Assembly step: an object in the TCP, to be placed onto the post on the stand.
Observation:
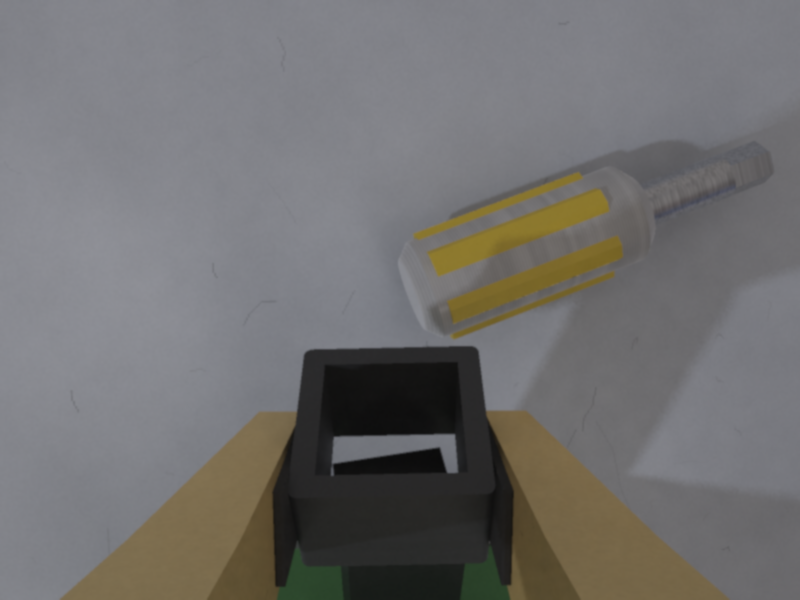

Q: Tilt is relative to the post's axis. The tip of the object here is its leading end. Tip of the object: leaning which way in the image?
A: Right
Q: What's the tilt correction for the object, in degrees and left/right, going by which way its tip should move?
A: 2° left
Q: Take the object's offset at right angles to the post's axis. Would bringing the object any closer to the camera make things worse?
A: No
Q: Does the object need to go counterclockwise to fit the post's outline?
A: Yes
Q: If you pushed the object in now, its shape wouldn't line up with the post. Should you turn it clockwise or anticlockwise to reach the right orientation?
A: Turn it anticlockwise.
